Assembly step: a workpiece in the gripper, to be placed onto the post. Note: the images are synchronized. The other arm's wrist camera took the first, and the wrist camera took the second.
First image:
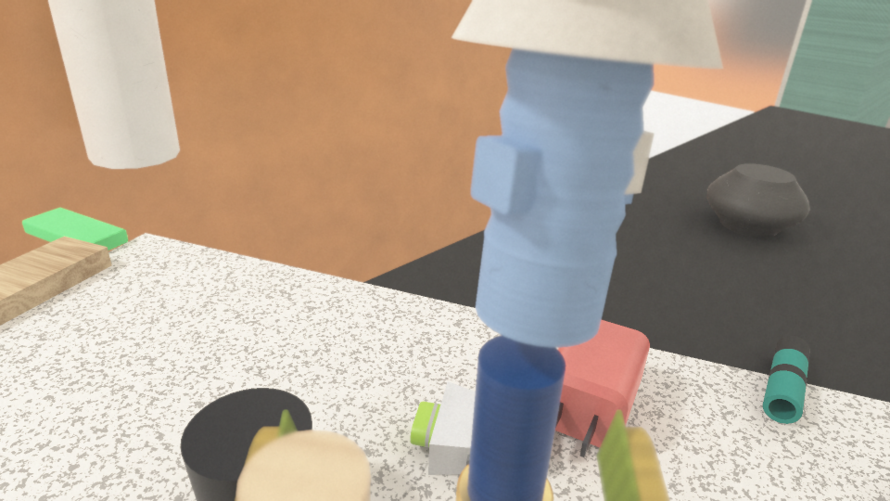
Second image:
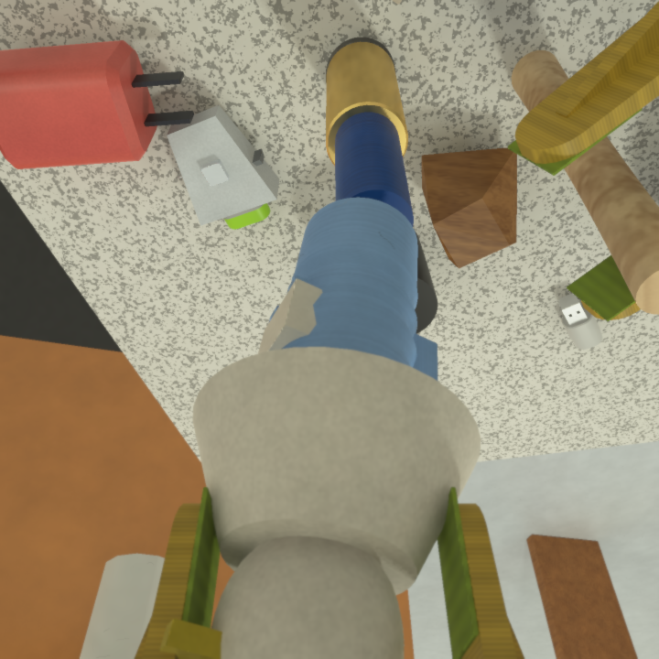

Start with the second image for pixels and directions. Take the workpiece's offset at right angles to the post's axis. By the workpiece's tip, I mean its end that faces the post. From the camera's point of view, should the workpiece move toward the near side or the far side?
Toward the far side.
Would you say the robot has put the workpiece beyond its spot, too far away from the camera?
No
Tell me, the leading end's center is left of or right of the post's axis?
left
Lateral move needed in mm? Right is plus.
3.6 mm
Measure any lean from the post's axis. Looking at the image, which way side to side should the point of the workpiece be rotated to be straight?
Left
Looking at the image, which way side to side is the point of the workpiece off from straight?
Right
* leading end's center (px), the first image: (536,315)
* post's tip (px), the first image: (521,359)
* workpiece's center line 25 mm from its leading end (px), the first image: (557,195)
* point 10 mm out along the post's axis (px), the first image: (527,318)
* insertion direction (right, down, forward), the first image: [-0.05, 0.88, 0.47]
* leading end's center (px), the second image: (360,245)
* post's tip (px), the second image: (374,223)
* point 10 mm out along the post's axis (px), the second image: (377,250)
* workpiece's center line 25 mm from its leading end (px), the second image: (349,328)
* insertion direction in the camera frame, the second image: [0.00, -0.71, 0.70]
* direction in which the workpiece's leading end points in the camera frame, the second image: [0.12, -0.71, 0.69]
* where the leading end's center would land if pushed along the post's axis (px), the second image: (358,221)
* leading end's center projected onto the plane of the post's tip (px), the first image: (531,351)
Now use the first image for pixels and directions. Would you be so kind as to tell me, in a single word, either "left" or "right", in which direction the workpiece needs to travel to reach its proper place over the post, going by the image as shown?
left
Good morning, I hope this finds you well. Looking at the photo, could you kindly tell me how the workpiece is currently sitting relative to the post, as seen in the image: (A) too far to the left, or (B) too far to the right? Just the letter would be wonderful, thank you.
B
